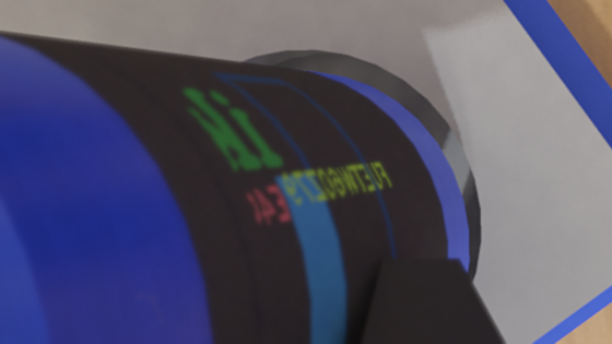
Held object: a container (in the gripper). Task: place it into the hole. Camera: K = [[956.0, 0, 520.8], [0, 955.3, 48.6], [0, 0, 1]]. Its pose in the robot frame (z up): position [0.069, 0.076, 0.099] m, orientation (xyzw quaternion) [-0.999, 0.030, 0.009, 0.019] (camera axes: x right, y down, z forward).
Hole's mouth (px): (302, 228)
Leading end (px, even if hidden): (309, 242)
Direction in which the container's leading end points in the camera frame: [0.19, 0.08, 0.98]
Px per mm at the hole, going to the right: 8.2
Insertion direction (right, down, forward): [0.02, 0.04, 1.00]
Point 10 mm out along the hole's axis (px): (280, 241)
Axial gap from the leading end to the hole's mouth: 4.5 mm
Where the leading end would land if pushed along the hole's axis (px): (318, 236)
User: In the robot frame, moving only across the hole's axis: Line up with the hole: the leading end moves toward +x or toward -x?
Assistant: -x
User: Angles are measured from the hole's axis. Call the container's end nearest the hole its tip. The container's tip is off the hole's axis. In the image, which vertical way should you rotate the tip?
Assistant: Up
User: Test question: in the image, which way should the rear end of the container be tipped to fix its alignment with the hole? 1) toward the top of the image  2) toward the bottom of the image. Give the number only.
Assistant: 2
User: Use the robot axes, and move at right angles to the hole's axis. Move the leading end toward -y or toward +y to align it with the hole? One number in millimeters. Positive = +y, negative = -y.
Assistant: 1.0
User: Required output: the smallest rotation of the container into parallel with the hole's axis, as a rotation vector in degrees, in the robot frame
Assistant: [3, 10, 0]
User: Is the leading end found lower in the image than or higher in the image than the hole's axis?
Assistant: Lower
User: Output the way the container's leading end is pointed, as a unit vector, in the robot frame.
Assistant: [0.17, -0.05, -0.98]
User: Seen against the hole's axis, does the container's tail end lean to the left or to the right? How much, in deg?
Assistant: Left, 10°
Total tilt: 10°
